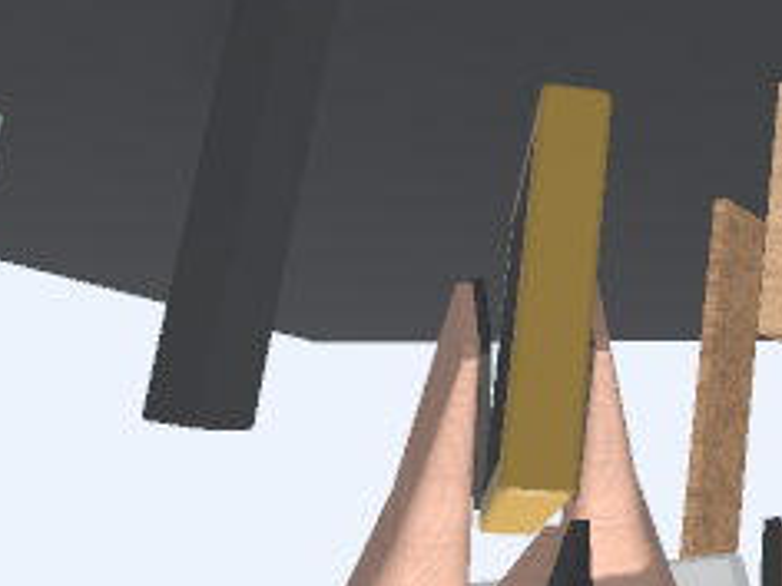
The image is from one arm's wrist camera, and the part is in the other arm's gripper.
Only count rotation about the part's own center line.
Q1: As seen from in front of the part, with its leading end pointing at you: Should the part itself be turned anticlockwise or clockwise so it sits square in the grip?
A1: anticlockwise
